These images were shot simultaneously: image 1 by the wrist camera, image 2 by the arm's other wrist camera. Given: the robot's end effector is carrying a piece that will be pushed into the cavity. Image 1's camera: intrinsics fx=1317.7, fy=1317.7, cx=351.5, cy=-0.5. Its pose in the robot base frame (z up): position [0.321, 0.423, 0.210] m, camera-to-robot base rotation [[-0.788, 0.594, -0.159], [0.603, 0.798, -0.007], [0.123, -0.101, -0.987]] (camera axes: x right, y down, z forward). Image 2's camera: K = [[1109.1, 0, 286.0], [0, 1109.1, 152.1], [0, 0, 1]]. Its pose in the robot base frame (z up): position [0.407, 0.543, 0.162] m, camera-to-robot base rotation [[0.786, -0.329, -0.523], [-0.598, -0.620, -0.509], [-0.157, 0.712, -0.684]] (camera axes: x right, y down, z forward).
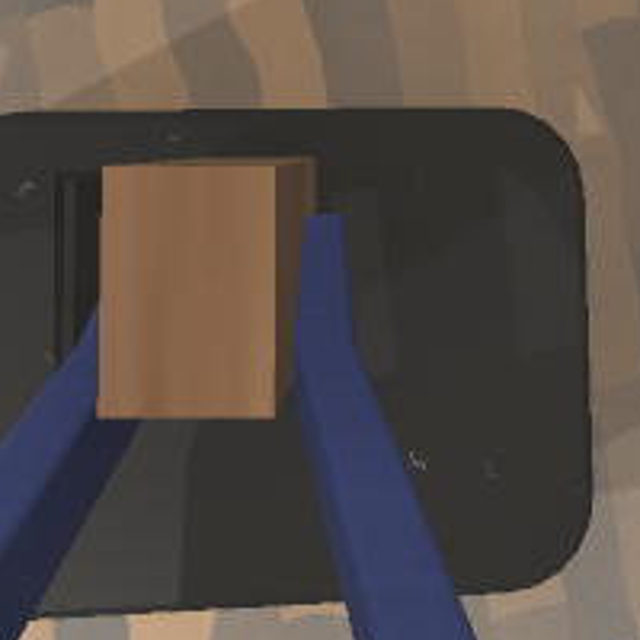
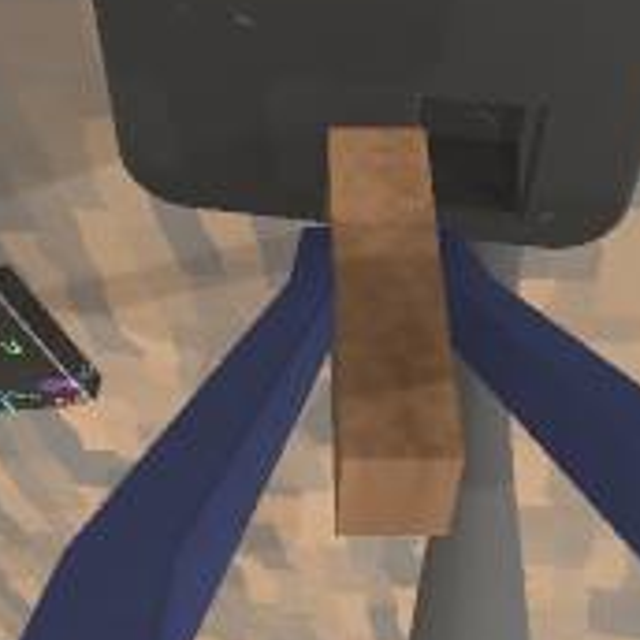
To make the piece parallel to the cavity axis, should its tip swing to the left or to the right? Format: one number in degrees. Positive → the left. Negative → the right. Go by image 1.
9.0

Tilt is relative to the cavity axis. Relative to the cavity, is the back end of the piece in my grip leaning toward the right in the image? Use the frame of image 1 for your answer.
No
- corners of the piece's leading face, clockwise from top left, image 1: (199, 158), (315, 158), (315, 325), (198, 325)
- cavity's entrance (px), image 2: (471, 161)
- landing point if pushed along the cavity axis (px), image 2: (373, 167)
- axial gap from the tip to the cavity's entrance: 1 mm
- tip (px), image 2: (373, 173)
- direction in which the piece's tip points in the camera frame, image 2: [0.00, -0.73, 0.69]
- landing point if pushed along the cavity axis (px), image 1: (256, 240)
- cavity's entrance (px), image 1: (135, 274)
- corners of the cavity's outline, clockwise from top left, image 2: (420, 100), (540, 112), (517, 217), (409, 205)
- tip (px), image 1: (257, 241)
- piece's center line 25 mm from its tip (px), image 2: (382, 297)
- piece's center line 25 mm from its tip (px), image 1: (233, 258)
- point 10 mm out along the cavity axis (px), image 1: (132, 282)

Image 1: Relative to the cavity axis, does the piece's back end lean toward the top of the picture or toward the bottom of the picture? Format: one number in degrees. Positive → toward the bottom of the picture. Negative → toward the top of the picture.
-0.3
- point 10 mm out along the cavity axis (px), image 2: (468, 207)

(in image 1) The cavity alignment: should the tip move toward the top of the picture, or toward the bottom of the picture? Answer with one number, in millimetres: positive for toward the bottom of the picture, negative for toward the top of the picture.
4

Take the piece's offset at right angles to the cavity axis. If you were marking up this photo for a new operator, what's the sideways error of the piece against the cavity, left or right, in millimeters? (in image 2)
Left, 16 mm
